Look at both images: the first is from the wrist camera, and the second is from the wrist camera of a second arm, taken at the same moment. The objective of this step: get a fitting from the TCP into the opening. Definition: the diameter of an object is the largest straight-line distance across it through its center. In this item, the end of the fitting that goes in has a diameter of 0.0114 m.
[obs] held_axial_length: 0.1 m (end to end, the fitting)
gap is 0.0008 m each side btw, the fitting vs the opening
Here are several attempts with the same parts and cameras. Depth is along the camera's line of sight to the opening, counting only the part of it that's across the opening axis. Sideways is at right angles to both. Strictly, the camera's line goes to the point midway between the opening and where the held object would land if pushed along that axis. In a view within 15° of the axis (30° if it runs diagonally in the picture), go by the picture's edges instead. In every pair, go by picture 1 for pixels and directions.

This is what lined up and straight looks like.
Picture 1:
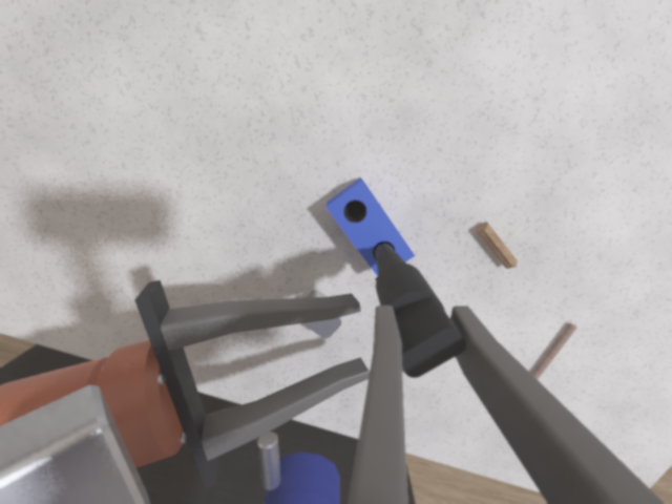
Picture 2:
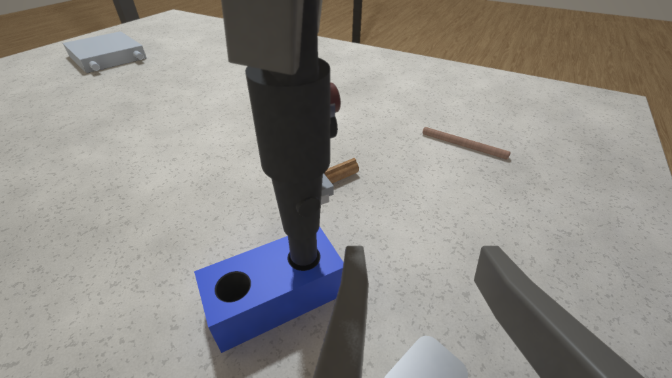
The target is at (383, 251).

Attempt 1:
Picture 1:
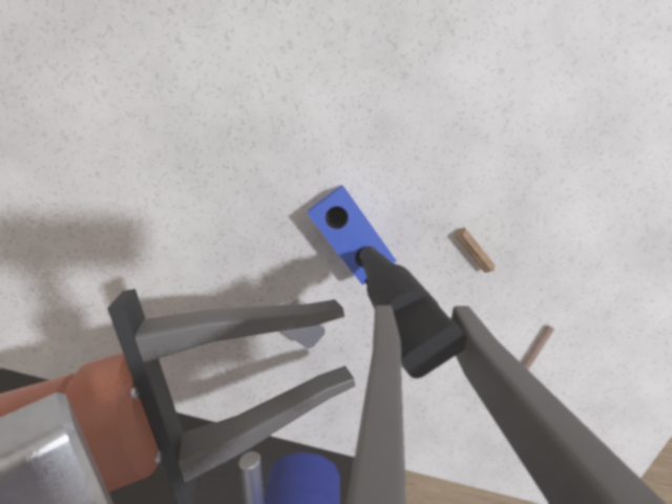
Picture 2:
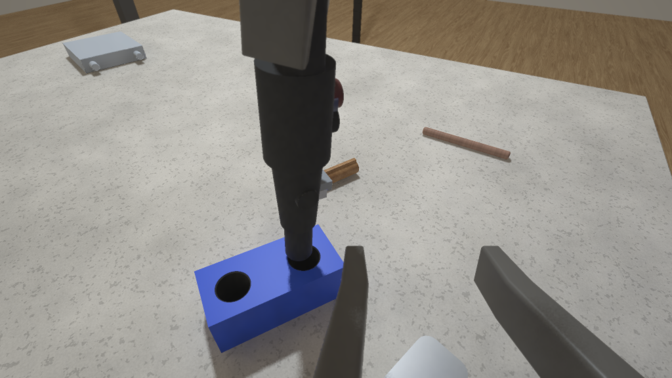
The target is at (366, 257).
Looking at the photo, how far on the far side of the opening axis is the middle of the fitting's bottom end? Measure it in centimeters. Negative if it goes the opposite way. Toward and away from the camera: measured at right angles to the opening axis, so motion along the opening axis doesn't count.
-0.14
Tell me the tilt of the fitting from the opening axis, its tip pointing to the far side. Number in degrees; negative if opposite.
-3
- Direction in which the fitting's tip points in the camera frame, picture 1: [-0.10, -0.29, 0.95]

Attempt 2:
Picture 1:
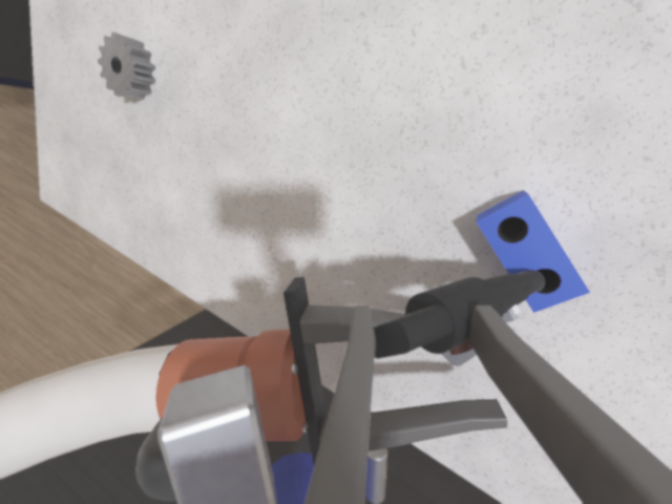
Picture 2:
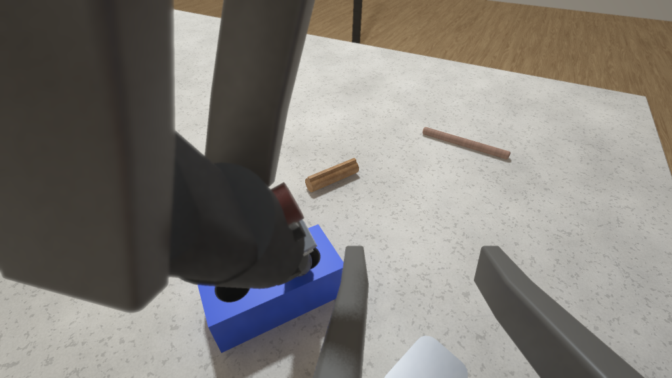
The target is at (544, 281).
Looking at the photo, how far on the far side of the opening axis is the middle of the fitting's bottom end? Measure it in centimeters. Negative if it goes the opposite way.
-0.37
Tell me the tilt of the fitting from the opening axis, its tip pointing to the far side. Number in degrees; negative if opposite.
18
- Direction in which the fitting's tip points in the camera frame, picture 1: [0.82, -0.14, 0.56]

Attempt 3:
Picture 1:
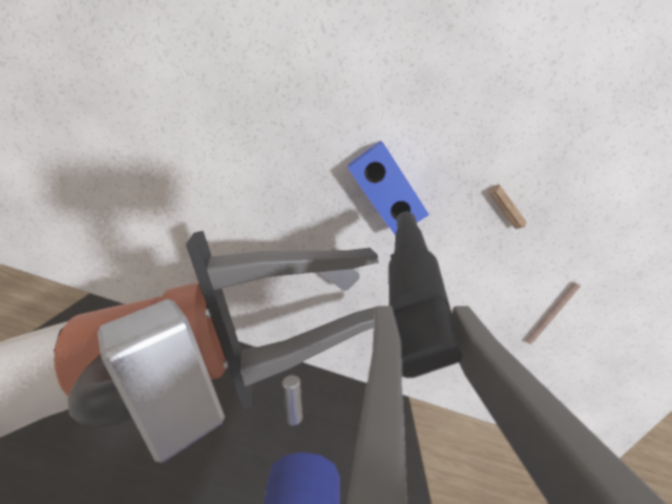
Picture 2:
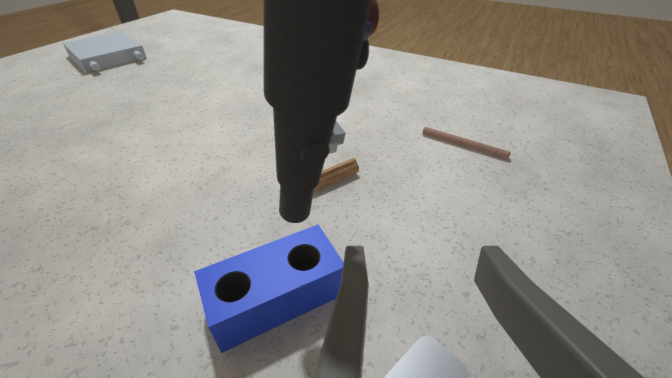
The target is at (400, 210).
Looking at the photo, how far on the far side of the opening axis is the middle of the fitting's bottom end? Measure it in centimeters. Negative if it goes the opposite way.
-0.21
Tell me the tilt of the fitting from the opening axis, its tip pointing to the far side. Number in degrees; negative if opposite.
-5
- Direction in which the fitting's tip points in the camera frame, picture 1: [0.12, -0.52, 0.84]

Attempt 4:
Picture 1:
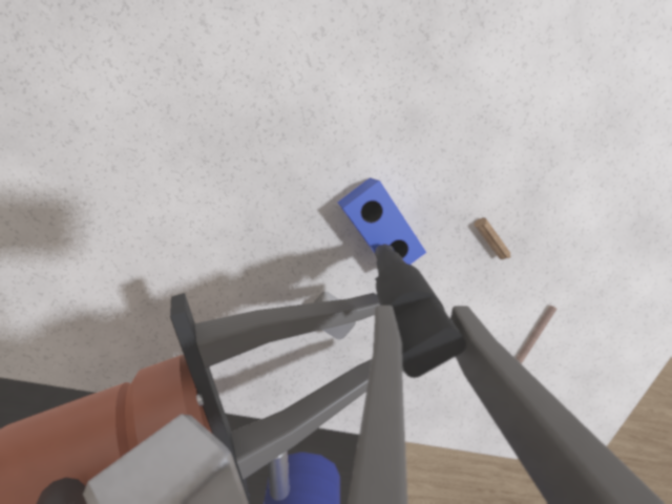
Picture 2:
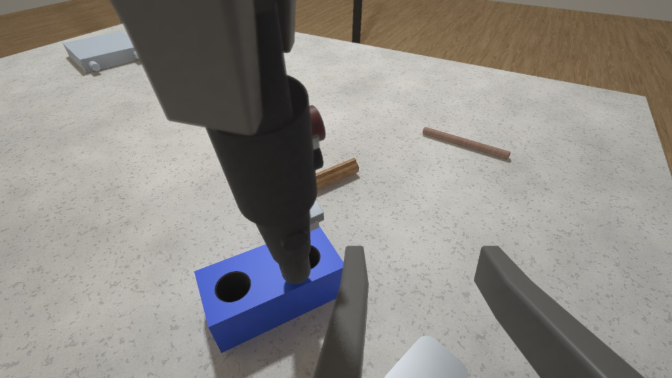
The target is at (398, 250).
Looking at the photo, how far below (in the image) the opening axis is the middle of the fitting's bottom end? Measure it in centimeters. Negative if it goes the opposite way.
-0.06
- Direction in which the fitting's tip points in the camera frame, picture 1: [0.00, -0.31, 0.95]

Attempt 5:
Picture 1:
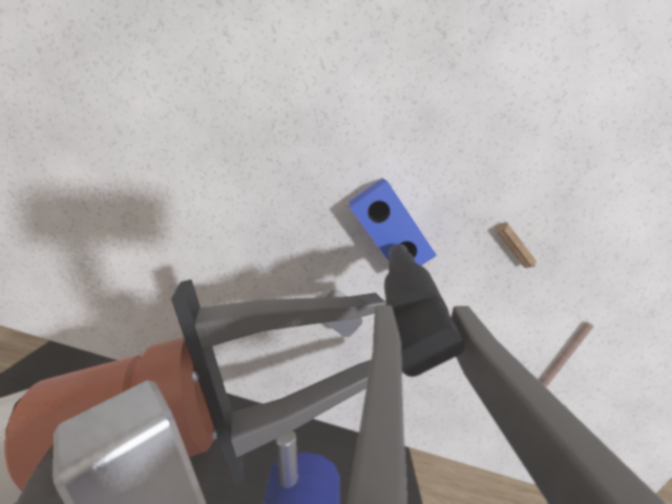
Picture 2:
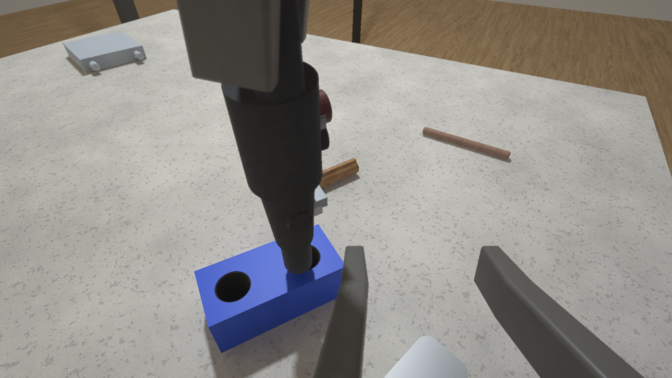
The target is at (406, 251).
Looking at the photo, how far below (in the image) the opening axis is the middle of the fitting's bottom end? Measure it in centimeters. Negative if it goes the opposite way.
-0.09
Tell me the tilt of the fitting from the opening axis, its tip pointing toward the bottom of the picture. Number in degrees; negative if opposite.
0
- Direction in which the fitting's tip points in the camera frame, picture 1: [0.09, -0.31, 0.95]
